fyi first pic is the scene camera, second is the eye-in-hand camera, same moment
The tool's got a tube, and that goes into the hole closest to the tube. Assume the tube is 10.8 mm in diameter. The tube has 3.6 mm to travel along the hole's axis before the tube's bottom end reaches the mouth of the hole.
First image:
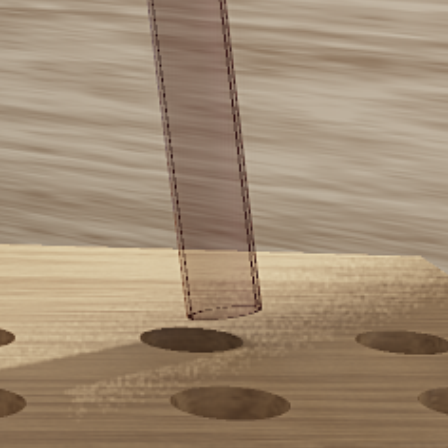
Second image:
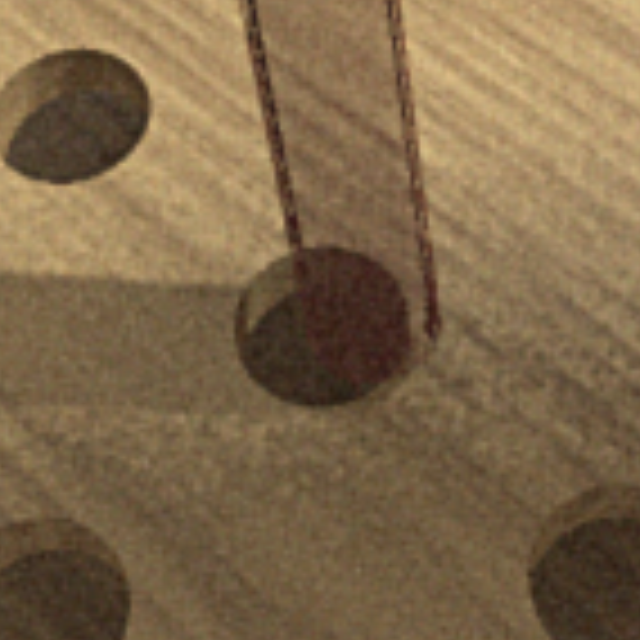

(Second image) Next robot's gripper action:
Tilt the tube's top 11° closer to the camera, pivoting on its bottom. Move the tube 0.4 cm left and 0.3 cm farther from the camera. Then push it straight in.
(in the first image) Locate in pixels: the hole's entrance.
[191, 339]
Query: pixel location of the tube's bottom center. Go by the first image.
[224, 312]
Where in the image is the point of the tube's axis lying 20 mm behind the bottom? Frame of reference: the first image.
[207, 171]
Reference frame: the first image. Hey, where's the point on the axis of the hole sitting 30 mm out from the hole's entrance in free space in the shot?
[203, 124]
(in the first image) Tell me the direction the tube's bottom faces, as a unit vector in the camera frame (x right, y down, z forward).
[0.10, 0.98, 0.16]
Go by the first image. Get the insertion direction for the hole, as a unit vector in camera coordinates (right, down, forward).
[-0.08, 0.97, 0.21]
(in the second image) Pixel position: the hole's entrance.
[321, 324]
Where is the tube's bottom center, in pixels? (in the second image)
[374, 326]
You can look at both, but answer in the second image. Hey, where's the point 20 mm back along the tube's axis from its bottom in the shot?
[346, 157]
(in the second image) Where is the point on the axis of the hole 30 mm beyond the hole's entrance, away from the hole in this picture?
[292, 124]
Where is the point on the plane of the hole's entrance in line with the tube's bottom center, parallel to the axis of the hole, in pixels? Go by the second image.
[376, 346]
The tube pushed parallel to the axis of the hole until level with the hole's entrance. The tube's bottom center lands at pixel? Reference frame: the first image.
[223, 337]
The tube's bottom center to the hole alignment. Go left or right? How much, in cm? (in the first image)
0.4 cm left
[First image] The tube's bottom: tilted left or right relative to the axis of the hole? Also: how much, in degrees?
10° right
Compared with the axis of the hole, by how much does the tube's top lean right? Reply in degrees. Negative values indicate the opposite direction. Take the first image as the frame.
-10
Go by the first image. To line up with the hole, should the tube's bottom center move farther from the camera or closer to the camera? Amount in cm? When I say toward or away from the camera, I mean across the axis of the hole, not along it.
0.2 cm closer
